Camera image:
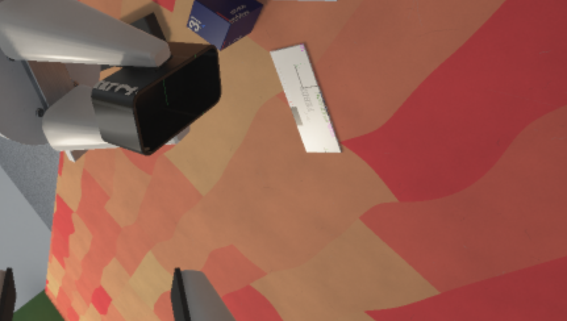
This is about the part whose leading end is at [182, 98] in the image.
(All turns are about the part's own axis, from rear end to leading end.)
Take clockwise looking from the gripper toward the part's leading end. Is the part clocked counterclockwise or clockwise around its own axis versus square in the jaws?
counterclockwise
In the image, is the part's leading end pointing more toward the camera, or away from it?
toward
